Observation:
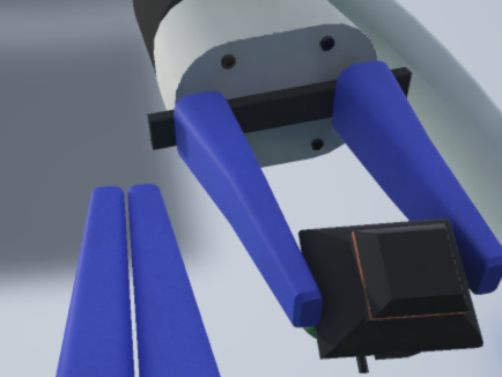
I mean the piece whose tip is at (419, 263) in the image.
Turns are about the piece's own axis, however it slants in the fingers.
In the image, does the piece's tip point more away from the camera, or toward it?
Toward
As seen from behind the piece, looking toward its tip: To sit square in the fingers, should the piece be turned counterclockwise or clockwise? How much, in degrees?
Clockwise, 6°
